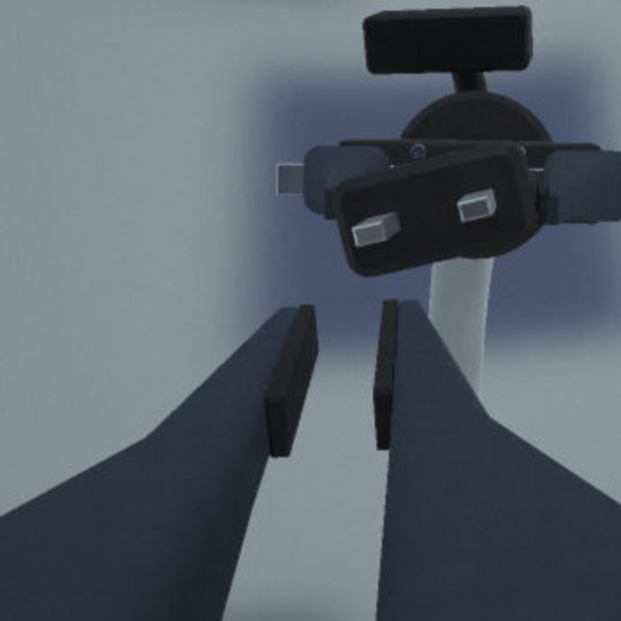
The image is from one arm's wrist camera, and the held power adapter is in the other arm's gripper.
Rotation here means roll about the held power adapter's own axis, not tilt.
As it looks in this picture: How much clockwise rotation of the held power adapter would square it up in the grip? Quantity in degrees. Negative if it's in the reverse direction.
15
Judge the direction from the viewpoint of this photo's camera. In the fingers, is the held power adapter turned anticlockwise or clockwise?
Anticlockwise
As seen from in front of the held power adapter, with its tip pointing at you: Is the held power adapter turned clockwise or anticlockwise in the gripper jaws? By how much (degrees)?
Anticlockwise, 15°
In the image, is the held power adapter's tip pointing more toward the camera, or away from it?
Toward
